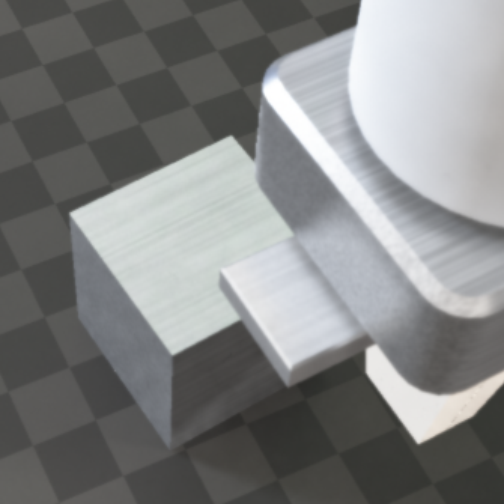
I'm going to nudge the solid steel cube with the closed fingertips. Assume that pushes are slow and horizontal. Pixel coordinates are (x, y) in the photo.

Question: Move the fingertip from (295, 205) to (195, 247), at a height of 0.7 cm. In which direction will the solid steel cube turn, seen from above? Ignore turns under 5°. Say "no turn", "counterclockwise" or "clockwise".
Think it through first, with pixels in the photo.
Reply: In the photo, it goes mostly left.
The center of mass is at (200, 293). Projected to the push's height, it's at (198, 326).
The push's line passes above the center of mass.
Pushing left, above the center of mass, turns it counterclockwise.
Answer: counterclockwise
